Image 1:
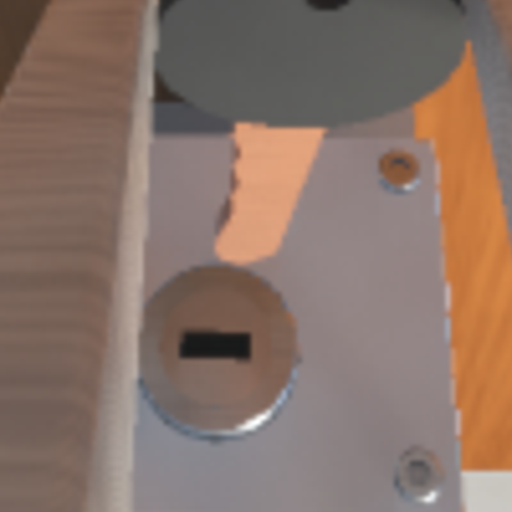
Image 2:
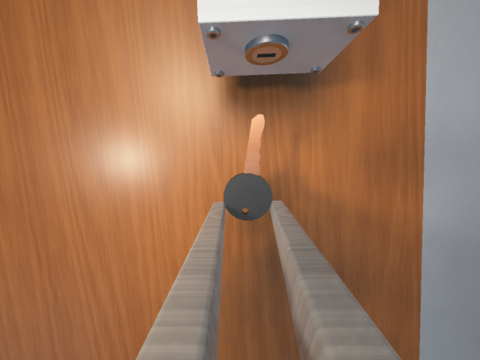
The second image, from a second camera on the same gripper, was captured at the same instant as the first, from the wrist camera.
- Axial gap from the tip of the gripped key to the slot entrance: 28 mm
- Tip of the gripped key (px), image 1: [233, 250]
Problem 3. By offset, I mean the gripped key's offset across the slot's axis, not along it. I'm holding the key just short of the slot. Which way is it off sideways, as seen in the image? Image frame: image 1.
Right.
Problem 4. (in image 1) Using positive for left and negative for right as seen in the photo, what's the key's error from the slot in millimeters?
-3 mm
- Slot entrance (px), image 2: [266, 55]
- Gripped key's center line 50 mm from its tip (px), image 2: [246, 205]
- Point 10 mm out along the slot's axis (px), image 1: [212, 320]
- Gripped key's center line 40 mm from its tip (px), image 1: [297, 61]
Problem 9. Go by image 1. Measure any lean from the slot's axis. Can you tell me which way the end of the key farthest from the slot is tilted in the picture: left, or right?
Right
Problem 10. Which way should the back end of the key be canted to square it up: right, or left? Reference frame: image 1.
It should be canted left.
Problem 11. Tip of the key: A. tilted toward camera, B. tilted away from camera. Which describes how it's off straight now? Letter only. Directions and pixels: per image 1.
A
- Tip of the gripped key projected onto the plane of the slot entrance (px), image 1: [240, 327]
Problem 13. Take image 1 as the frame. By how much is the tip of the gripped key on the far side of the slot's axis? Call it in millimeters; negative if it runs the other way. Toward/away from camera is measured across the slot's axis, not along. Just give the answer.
+2
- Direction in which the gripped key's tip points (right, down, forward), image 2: [0.14, -0.97, -0.18]
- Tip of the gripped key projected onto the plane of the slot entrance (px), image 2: [259, 58]
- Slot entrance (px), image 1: [215, 345]
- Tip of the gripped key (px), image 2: [260, 114]
